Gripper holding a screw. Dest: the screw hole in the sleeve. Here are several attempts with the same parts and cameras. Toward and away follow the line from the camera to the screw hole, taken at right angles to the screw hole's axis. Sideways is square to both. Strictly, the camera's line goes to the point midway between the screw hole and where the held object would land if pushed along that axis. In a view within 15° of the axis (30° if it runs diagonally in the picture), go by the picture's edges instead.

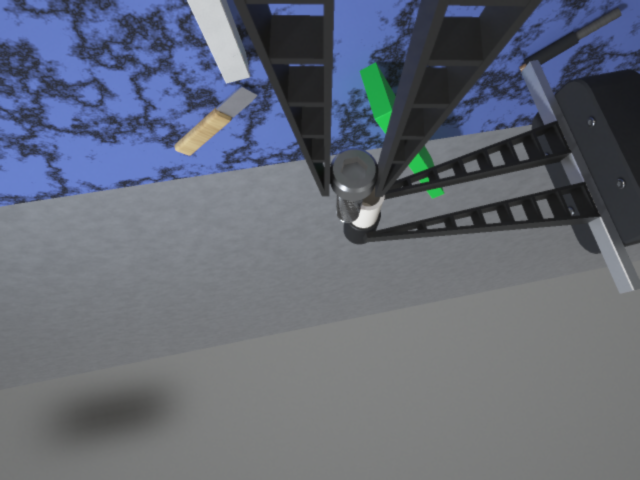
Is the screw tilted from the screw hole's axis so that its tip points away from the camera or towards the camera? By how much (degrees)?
0 deg

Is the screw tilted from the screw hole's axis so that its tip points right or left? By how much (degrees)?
0 deg

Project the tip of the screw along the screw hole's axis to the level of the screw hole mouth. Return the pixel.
[347, 212]

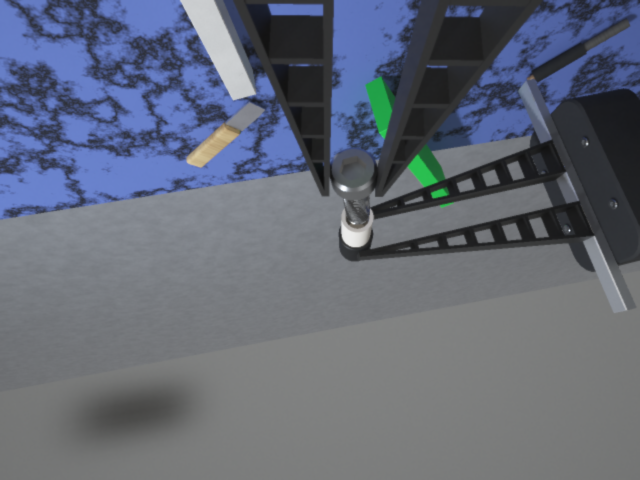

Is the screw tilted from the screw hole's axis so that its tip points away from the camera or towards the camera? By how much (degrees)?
1 deg towards

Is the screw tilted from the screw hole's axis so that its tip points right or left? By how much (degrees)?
4 deg right

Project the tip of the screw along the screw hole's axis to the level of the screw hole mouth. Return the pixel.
[357, 220]

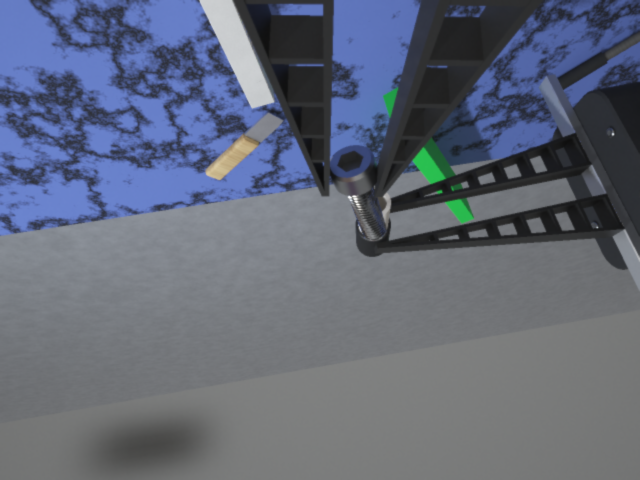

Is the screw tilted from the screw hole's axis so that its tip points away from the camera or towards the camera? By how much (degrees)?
11 deg towards

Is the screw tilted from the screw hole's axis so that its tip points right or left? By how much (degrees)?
13 deg right

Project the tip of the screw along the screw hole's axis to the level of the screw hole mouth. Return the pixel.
[374, 234]

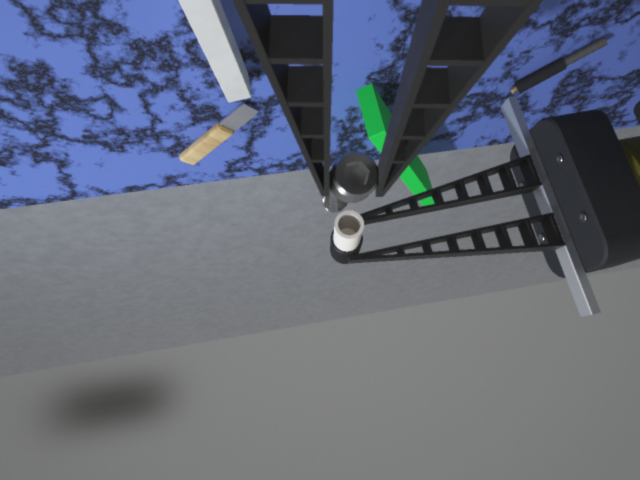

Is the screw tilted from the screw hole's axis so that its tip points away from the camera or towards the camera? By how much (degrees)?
7 deg away

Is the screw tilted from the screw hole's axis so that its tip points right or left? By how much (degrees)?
9 deg left

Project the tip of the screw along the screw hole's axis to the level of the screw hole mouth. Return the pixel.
[332, 218]

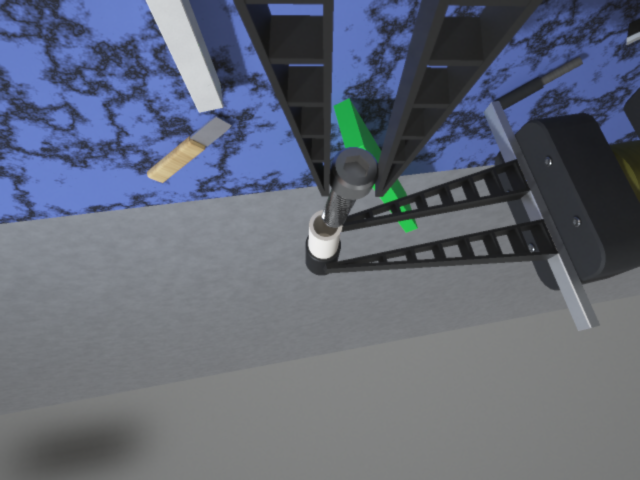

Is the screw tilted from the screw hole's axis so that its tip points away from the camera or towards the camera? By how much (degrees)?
1 deg towards

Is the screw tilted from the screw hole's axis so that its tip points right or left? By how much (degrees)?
6 deg left

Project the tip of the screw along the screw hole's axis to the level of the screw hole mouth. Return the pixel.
[333, 220]

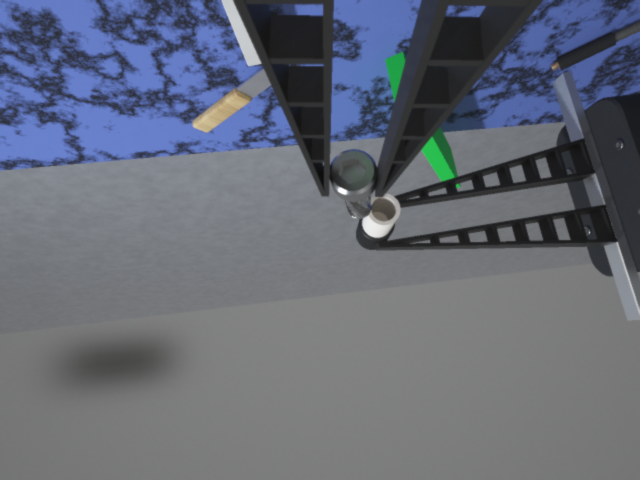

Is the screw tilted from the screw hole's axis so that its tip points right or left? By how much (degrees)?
7 deg right

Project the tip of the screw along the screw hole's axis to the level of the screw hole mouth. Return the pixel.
[359, 208]

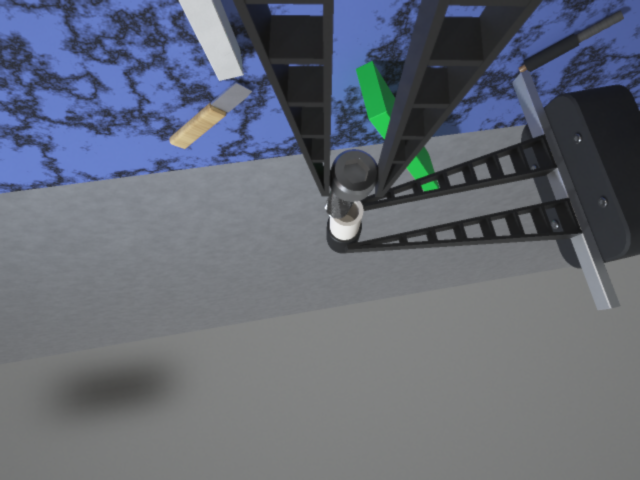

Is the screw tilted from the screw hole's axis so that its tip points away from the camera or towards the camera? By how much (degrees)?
0 deg

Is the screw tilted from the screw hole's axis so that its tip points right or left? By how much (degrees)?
7 deg left

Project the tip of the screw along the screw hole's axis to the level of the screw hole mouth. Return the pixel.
[336, 209]

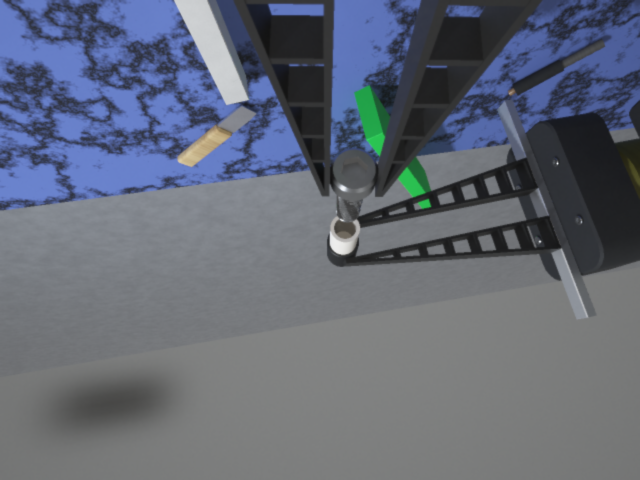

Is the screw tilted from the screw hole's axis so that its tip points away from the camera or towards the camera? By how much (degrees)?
0 deg

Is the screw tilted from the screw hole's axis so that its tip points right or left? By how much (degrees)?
0 deg

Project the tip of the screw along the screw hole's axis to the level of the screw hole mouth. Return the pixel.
[345, 228]
